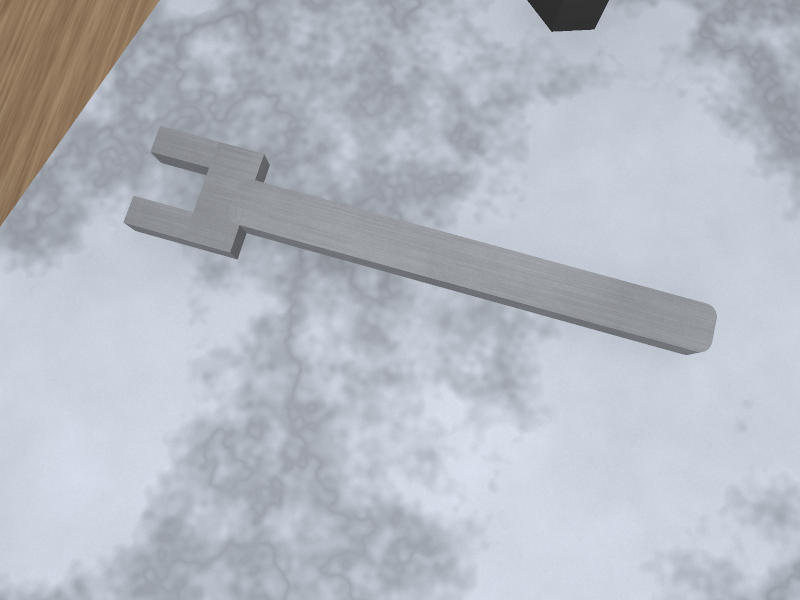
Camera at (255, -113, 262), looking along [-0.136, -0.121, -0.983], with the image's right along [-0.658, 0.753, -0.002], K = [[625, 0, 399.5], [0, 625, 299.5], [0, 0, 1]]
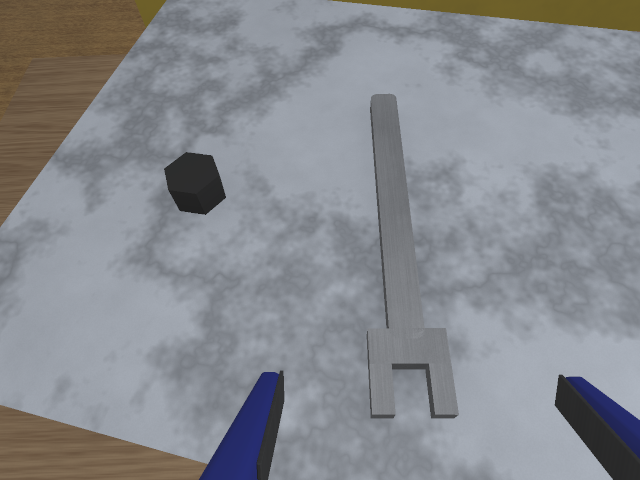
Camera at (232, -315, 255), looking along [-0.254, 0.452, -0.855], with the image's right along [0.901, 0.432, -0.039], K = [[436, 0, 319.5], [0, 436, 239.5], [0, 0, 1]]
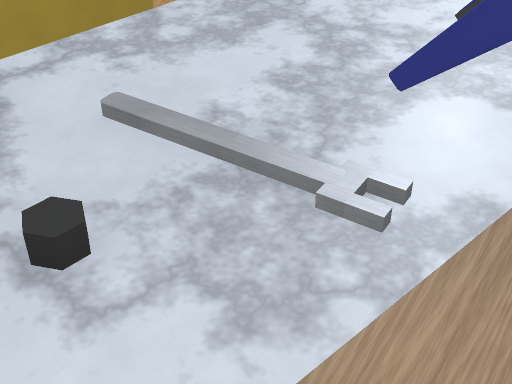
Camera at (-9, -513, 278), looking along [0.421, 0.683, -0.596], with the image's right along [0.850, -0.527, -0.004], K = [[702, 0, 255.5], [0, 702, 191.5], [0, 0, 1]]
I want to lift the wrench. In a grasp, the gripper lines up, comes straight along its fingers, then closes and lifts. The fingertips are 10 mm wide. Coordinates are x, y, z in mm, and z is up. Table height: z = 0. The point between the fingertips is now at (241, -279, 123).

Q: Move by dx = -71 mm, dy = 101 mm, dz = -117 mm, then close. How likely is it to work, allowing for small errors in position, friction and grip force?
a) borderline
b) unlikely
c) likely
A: b

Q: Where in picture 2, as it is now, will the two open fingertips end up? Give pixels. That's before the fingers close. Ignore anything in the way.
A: (281, 240) and (399, 240)

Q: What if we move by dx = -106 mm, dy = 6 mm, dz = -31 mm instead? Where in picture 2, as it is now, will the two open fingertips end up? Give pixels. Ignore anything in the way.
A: (80, 281) and (264, 282)

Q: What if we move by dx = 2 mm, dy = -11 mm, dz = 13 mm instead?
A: (266, 416) and (578, 422)

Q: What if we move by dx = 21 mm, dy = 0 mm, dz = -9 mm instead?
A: (347, 422) and (615, 427)

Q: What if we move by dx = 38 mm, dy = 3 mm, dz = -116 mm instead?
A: (378, 466) and (538, 470)

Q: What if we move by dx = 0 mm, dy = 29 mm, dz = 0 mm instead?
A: (326, 301) and (573, 303)

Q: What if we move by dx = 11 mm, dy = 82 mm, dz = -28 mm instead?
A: (403, 233) and (591, 233)
